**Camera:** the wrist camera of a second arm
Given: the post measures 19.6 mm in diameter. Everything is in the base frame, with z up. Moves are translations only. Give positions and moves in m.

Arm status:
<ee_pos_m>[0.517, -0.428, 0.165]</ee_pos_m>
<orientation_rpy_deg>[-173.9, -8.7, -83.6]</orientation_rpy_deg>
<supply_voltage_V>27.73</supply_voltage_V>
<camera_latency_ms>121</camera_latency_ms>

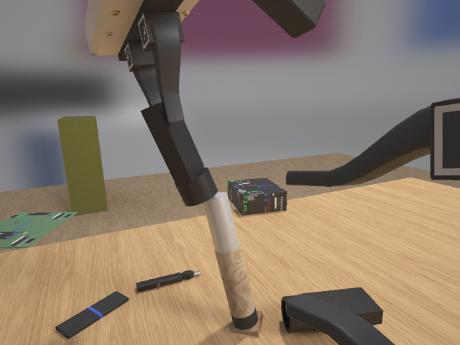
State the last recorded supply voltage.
27.73 V

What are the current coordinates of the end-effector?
[0.517, -0.428, 0.165]

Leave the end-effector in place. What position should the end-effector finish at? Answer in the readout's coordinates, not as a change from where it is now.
[0.517, -0.428, 0.165]
